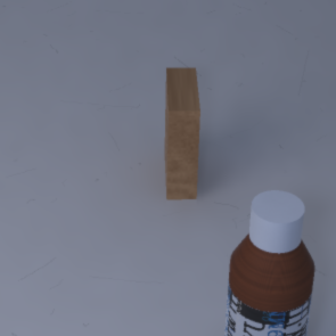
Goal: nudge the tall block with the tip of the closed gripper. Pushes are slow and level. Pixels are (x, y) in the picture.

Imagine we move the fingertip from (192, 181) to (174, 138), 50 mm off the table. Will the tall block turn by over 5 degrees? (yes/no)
yes
